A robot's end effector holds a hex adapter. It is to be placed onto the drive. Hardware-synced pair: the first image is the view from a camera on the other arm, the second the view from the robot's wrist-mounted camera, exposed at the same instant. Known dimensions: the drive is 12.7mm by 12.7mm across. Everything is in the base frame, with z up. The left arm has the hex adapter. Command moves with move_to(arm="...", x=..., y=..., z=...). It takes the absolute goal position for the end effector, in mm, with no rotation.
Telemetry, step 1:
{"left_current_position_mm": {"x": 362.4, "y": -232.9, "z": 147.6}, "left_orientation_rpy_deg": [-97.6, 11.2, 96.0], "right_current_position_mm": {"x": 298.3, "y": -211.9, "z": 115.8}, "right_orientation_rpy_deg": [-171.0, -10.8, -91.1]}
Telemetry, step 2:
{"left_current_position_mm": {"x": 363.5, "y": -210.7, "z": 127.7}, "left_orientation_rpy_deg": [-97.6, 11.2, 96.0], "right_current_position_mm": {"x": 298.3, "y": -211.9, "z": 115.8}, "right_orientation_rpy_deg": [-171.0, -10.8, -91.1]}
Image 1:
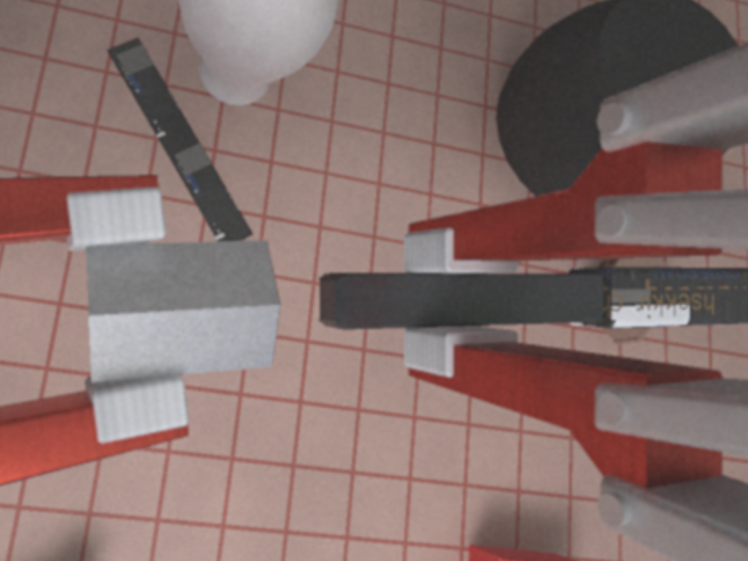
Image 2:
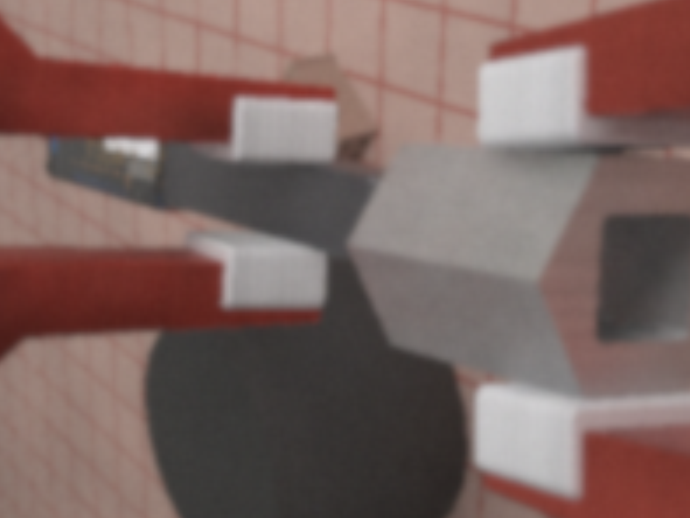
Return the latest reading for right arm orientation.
[-171.0, -10.8, -91.1]
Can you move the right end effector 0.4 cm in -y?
move_to(arm="right", x=298.3, y=-215.9, z=115.8)
